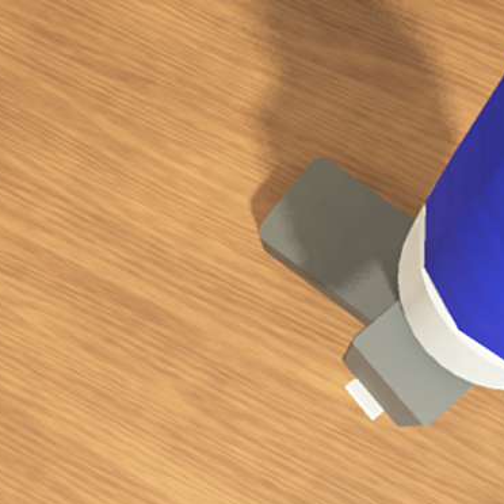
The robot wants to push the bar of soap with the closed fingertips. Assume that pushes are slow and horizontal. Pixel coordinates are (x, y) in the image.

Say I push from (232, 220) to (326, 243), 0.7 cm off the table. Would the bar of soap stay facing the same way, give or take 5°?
Yes.
